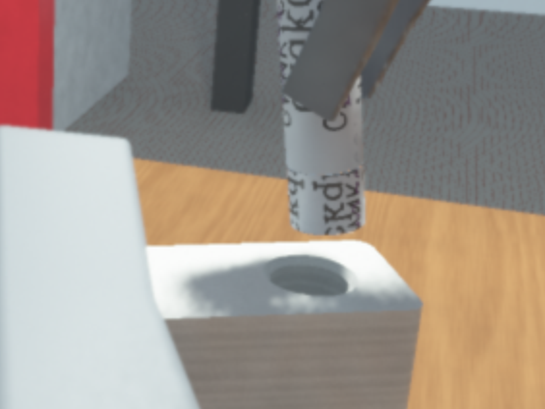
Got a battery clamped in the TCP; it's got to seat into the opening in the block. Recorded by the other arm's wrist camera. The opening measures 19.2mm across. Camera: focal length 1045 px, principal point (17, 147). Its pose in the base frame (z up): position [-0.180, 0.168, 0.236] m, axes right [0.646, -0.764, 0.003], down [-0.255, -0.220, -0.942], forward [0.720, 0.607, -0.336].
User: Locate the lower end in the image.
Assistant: (327, 222)
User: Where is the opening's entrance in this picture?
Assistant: (310, 274)
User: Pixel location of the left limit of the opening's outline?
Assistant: (270, 269)
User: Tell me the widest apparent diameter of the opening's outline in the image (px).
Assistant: 80 px
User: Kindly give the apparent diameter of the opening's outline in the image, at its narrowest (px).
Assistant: 33 px
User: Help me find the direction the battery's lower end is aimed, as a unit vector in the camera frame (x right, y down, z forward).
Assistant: [0.13, 0.95, 0.29]
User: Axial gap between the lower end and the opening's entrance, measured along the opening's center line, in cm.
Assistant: 1.1 cm
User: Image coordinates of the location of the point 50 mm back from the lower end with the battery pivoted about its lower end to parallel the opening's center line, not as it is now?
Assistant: (349, 28)
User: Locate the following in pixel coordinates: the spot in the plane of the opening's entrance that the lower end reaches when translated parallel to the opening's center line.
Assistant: (322, 263)
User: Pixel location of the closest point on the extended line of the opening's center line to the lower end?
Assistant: (314, 232)
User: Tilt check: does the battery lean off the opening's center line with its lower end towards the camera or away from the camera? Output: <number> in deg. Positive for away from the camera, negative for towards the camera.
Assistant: 0
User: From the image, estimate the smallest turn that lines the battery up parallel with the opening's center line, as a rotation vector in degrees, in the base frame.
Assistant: [8, 3, 0]
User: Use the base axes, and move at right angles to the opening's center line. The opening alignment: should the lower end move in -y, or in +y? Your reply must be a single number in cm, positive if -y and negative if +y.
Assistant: 0.0
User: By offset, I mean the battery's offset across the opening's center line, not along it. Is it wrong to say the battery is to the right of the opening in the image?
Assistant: No
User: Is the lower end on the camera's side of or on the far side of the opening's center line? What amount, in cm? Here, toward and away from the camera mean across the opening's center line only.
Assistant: far side, 0.8 cm
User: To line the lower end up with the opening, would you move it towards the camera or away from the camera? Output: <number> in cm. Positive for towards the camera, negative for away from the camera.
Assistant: 0.8
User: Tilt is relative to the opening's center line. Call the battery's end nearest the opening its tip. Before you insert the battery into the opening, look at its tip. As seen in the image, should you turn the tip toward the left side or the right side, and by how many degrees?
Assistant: The left side, 8 degrees
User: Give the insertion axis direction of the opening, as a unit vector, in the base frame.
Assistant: [0.00, 0.00, -1.00]
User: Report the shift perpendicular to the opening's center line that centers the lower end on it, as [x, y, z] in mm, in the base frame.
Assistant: [-8.0, -0.3, 0.0]
